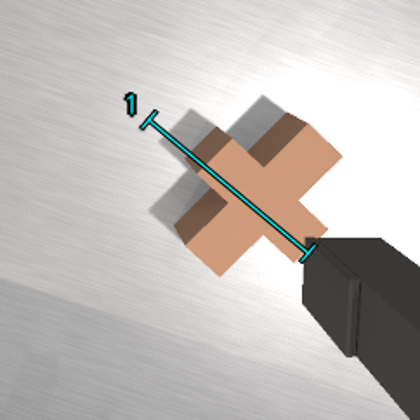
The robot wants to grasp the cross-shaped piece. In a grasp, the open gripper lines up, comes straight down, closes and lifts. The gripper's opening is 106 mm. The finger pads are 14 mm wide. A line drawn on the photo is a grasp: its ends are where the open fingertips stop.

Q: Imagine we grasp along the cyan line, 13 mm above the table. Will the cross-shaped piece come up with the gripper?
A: Yes
